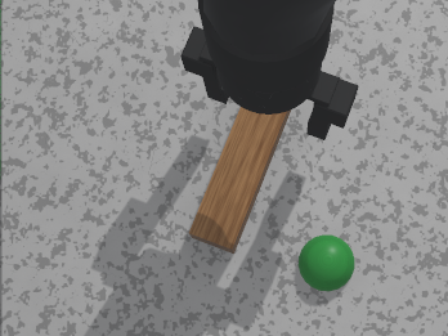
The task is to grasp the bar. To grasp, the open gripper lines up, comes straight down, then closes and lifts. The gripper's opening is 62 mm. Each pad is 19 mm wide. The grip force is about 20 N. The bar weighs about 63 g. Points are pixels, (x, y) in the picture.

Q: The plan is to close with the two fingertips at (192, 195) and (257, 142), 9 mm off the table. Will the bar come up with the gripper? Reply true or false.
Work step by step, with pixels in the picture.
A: Way in: a finger hits the bar at (263, 118).
Answer: false
